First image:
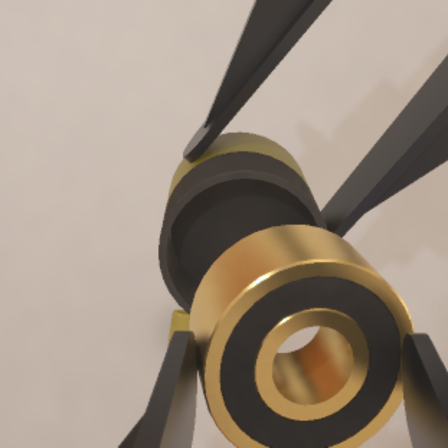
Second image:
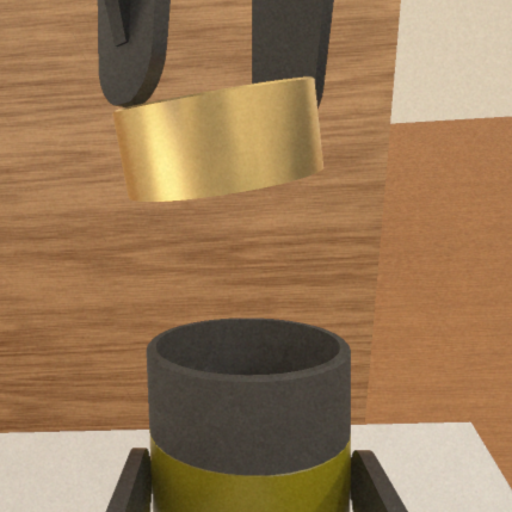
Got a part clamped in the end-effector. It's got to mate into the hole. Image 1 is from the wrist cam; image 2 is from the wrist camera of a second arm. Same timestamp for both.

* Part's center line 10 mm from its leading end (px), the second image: (214, 116)
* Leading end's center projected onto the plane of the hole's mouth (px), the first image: (271, 246)
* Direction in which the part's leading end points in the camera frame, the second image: [0.16, 0.96, 0.21]
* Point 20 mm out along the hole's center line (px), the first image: (250, 303)
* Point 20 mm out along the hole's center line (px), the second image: (244, 225)
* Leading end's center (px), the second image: (224, 180)

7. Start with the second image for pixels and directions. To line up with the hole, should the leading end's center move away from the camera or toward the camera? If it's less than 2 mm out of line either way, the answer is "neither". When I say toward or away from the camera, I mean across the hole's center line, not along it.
Away

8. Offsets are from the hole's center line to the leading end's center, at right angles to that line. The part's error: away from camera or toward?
Toward the camera.
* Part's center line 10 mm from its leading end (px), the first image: (306, 353)
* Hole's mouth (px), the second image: (246, 342)

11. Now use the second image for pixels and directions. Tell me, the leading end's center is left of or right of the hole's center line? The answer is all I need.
Left

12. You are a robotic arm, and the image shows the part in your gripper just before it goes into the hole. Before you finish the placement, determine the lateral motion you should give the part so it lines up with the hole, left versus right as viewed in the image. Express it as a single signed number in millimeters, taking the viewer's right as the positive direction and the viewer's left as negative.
+3.1 mm
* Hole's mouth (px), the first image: (244, 253)
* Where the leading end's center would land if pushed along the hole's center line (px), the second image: (227, 350)

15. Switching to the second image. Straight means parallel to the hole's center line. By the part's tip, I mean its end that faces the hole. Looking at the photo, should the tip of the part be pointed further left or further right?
It should be pointed further left.

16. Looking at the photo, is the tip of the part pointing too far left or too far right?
It's pointing too far right.
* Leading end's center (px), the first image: (286, 318)

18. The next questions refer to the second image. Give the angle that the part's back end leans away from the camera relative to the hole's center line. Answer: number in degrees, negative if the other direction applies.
-7

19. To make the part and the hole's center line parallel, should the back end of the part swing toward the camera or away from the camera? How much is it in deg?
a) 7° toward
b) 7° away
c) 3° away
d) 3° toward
b
